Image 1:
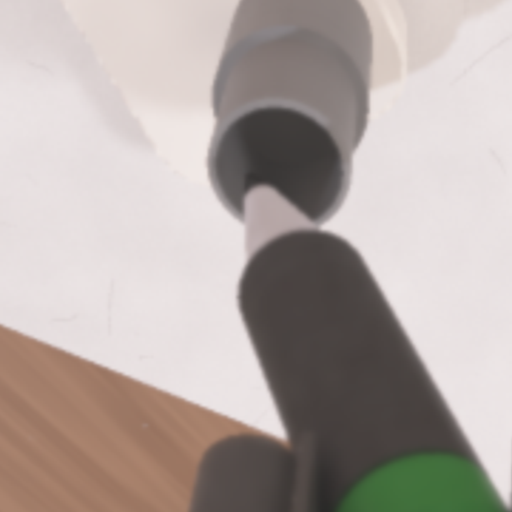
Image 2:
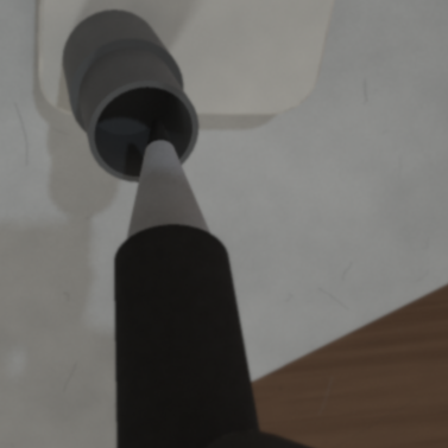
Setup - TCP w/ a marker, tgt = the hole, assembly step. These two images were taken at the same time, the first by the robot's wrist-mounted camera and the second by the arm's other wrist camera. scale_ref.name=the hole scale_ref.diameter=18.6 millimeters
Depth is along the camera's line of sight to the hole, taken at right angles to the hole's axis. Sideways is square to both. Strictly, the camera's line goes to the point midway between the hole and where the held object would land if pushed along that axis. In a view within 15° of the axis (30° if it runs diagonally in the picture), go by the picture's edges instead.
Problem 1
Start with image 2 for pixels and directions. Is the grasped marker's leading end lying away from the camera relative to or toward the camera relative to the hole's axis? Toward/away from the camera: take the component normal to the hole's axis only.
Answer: toward
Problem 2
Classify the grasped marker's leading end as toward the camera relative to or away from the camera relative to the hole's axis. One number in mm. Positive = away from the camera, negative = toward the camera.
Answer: -2.3
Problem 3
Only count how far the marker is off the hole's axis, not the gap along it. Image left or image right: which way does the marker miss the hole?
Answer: Image right
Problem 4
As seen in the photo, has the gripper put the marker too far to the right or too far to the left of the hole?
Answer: It has put it too far to the right.
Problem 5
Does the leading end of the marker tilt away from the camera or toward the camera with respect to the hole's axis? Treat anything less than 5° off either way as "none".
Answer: toward
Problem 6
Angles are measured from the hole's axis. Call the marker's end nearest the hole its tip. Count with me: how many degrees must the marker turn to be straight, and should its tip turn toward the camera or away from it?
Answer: 12 degrees, away from the camera.
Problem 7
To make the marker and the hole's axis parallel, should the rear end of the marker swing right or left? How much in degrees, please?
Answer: right, 12°
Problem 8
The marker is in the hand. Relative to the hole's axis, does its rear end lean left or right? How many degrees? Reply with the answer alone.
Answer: left, 12°
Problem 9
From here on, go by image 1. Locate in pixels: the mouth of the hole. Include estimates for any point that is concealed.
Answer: (279, 169)
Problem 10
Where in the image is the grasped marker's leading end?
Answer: (250, 178)
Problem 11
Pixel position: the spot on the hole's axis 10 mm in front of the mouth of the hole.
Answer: (273, 201)
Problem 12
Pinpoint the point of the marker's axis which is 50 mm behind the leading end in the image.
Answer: (332, 351)
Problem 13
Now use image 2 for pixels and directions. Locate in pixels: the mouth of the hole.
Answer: (143, 133)
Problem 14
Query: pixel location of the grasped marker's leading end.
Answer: (157, 121)
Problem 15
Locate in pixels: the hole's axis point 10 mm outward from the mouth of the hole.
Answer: (152, 154)
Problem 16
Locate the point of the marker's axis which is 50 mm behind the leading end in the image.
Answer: (178, 344)
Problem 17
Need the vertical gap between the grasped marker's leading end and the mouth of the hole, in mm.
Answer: 3.0 mm
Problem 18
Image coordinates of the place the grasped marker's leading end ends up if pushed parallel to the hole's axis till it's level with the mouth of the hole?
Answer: (154, 115)
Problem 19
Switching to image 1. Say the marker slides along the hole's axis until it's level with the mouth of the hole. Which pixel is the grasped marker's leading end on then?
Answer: (252, 169)
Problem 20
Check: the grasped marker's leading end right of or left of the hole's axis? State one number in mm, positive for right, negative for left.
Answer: -3.8
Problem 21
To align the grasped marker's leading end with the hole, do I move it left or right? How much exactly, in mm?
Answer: right, 3.8 mm
